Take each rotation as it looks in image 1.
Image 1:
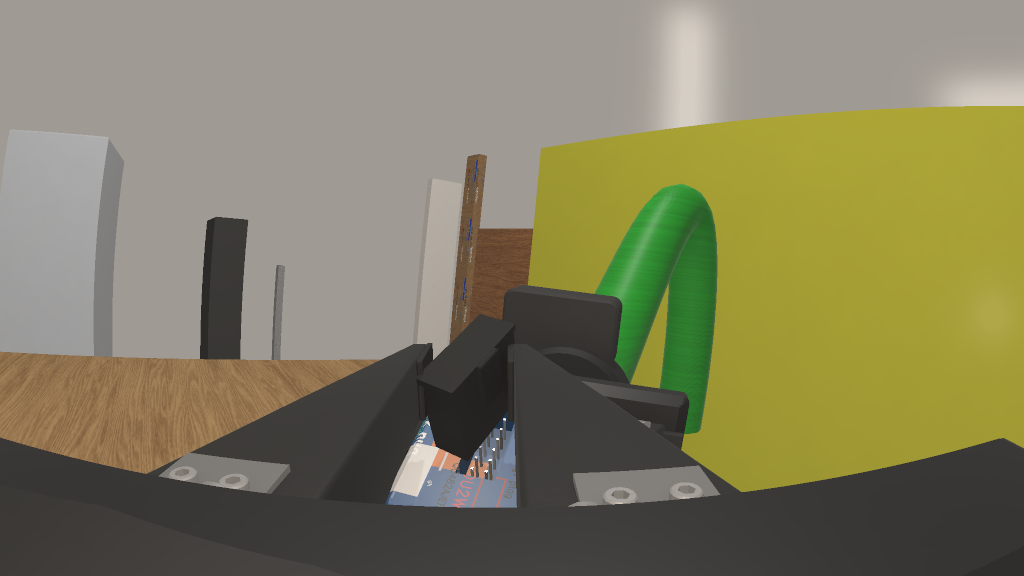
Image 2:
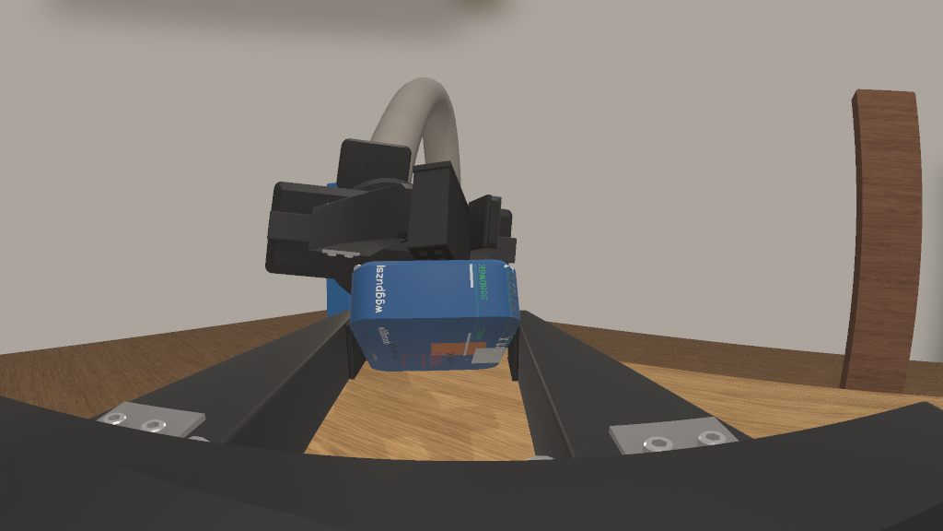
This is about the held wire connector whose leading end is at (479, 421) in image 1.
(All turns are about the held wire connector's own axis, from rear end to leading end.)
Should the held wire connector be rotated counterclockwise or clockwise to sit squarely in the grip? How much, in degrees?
Counterclockwise, 31°
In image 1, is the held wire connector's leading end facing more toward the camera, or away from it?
Away
